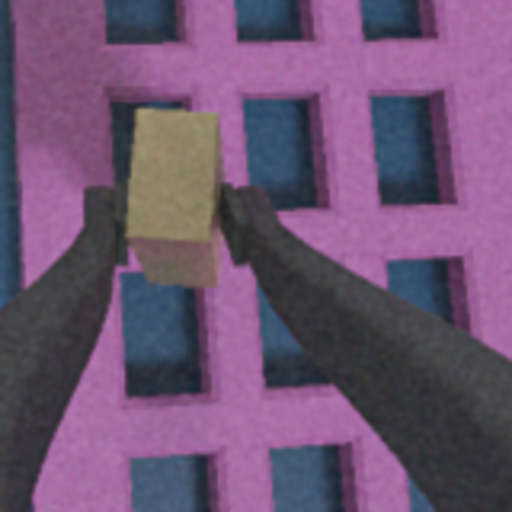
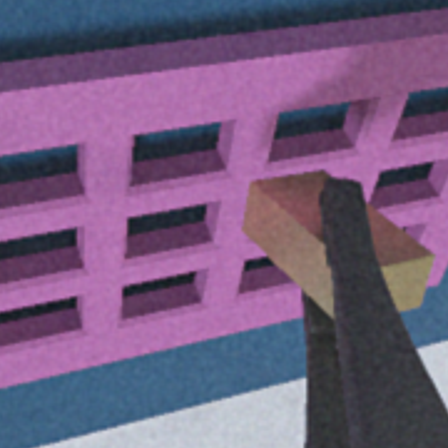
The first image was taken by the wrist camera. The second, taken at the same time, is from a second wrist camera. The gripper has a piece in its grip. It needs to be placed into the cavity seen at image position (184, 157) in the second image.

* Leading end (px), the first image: [187, 231]
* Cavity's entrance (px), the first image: [166, 333]
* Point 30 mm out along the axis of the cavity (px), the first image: [218, 334]
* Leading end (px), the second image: [281, 198]
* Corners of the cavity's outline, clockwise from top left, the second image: [135, 139], [238, 123], [229, 174], [131, 191]
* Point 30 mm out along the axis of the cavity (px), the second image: [244, 291]
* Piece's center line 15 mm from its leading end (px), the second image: [333, 242]
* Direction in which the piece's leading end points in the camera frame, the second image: [-0.51, -0.47, 0.72]
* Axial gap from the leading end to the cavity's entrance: 12 mm
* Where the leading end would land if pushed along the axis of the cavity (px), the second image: [256, 150]
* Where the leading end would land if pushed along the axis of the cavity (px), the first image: [168, 237]
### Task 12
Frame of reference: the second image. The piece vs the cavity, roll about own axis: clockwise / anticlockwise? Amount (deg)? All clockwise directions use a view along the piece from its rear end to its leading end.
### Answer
8.8° clockwise
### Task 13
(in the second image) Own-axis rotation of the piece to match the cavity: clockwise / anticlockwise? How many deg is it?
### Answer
8.8° anticlockwise
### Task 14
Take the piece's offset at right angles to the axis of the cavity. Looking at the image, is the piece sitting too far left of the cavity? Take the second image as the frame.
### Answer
No
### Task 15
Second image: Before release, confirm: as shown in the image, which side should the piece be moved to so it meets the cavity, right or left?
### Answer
Left
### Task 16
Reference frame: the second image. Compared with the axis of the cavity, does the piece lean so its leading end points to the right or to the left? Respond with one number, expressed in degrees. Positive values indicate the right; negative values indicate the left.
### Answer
-15.2
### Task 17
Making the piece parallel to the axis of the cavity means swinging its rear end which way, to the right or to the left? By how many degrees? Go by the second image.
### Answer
15.2° left
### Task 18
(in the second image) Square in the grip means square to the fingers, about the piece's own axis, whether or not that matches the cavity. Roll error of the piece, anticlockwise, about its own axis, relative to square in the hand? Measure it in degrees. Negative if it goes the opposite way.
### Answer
-5.7
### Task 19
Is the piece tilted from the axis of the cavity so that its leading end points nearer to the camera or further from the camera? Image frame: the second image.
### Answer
Further
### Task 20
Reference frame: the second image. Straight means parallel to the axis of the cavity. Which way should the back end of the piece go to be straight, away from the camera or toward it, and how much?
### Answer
Away from the camera, 10.8 degrees.
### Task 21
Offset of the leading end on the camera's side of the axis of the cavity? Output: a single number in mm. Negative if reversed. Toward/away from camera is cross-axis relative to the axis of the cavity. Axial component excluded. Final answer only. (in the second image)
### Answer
-7
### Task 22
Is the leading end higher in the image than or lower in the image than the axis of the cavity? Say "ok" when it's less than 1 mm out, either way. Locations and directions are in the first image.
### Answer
Higher
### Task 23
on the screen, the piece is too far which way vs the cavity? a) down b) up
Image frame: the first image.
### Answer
b
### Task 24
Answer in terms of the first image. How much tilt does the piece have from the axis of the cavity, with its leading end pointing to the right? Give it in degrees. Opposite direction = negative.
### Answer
16.4
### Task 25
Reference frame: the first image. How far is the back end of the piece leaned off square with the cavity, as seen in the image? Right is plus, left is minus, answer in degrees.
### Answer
-16.4°
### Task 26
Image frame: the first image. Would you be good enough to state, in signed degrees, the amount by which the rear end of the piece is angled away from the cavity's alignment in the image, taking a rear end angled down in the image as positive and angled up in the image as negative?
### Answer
-8.5°
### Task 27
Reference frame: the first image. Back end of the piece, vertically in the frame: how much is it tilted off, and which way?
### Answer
8.5°, up
